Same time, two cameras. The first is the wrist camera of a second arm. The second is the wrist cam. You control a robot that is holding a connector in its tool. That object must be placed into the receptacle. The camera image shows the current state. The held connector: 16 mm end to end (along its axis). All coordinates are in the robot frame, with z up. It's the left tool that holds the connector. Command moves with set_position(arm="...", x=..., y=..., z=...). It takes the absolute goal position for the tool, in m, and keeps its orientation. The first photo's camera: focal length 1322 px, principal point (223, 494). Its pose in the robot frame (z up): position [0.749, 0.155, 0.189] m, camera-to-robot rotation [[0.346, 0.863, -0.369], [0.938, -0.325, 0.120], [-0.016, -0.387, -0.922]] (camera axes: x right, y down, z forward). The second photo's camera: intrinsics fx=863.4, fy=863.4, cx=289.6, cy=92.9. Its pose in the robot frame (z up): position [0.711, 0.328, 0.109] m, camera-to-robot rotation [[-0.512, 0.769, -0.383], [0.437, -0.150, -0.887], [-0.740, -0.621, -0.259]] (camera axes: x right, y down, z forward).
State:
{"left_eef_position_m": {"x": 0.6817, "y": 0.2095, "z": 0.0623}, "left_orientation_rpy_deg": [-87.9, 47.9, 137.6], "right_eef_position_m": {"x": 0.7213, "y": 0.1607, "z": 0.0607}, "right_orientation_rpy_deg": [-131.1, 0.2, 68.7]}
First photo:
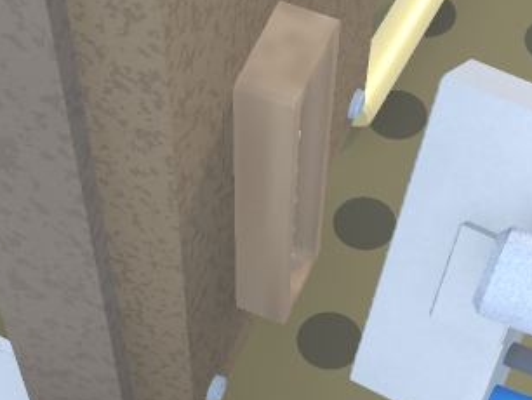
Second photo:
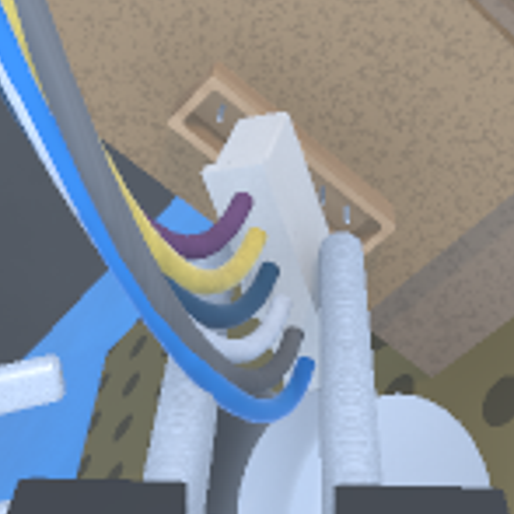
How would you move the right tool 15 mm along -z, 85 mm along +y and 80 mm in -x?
set_position(arm="right", x=0.6413, y=0.2457, z=0.0457)

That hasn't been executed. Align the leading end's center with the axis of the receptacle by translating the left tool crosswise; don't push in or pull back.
set_position(arm="left", x=0.6826, y=0.2086, z=0.0650)

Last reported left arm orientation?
[-87.9, 47.9, 137.6]
